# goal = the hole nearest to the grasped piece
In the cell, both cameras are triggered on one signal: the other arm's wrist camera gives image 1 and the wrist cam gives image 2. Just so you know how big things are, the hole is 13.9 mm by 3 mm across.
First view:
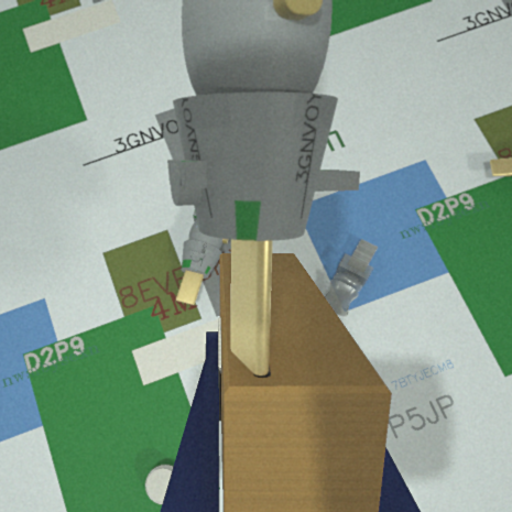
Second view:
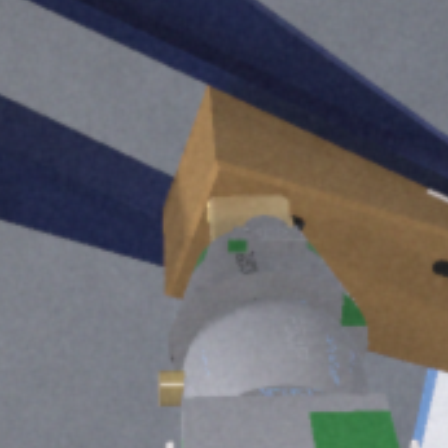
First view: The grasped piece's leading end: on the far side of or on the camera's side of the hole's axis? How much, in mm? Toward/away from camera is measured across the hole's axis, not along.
camera's side, 4.2 mm
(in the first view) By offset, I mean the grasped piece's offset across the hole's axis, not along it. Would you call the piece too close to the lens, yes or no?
Yes
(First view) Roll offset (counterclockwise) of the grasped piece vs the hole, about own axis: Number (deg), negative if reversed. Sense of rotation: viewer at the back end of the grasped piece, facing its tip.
18
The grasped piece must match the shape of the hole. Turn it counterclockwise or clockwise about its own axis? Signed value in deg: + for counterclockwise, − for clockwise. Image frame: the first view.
-18
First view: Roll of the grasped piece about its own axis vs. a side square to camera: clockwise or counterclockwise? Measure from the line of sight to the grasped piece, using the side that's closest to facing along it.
counterclockwise
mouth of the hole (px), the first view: [259, 361]
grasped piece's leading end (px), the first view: [248, 361]
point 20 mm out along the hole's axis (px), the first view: [262, 251]
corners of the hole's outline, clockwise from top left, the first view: [248, 348], [264, 348], [271, 377], [253, 377]
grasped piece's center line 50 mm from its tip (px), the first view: [254, 32]
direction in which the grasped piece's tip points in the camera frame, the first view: [0.00, 0.95, 0.32]
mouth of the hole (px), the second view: [265, 215]
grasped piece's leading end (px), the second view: [248, 202]
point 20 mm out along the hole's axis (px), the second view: [274, 278]
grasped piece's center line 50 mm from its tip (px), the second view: [273, 382]
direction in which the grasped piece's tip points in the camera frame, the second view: [-0.03, -0.64, 0.77]
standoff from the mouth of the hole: 1.8 mm
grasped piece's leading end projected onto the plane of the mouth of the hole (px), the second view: [247, 197]
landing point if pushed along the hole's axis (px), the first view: [248, 371]
